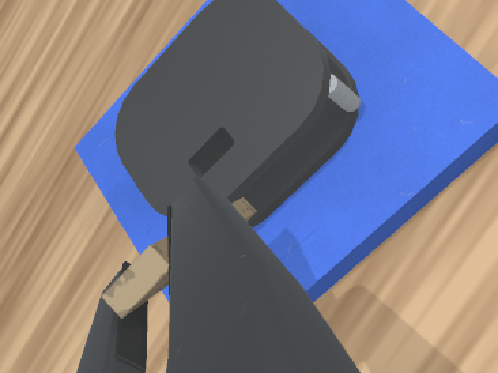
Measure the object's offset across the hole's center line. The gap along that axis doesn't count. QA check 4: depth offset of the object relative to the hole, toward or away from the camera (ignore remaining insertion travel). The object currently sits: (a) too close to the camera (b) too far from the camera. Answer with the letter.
a

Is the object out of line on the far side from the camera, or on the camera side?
On the camera side, 15 mm.

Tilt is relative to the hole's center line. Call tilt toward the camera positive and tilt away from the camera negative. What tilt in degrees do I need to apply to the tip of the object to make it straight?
+21°

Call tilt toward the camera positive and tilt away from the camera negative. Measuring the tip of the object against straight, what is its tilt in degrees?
-21°

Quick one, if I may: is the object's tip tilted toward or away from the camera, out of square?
Away

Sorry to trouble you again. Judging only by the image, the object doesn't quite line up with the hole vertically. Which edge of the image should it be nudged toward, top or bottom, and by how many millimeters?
Top, 14 mm

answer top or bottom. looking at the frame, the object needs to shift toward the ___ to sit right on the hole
top

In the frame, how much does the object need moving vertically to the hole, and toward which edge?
14 mm, toward the top edge

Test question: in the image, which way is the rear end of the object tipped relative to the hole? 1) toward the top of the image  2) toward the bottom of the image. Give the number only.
2

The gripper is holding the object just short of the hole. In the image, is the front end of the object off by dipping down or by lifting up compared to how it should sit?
up

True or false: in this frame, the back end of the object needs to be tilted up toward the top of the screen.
True
